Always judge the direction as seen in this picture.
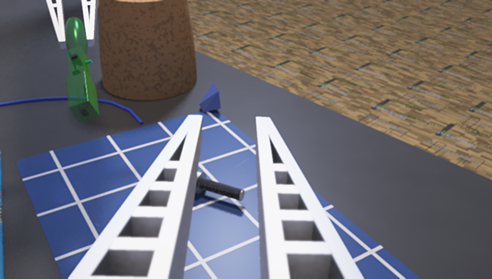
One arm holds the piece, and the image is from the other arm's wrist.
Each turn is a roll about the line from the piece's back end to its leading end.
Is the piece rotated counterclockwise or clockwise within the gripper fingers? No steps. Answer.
Counterclockwise
